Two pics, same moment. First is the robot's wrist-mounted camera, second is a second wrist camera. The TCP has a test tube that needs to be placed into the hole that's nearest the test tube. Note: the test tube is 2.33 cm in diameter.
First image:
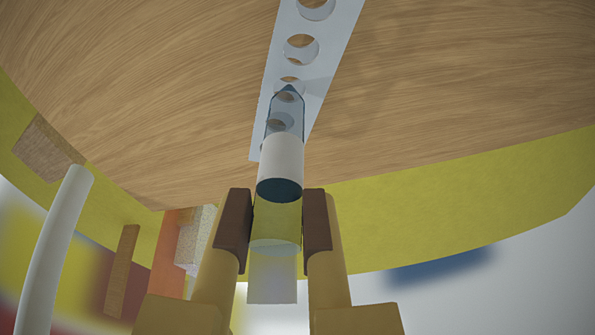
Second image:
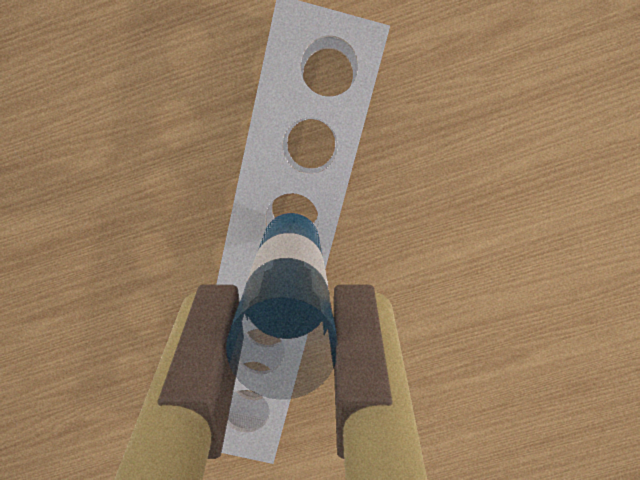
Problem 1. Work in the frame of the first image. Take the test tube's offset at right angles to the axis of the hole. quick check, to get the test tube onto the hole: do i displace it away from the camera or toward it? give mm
away from the camera, 4.2 mm

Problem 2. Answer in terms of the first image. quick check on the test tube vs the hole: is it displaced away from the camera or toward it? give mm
toward the camera, 4.2 mm

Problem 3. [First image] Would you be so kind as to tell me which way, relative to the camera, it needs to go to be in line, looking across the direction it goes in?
Away from the camera

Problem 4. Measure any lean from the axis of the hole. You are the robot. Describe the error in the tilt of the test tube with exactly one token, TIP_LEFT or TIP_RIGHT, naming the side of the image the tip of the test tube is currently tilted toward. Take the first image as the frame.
TIP_RIGHT

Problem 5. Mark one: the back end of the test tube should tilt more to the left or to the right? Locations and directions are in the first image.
right
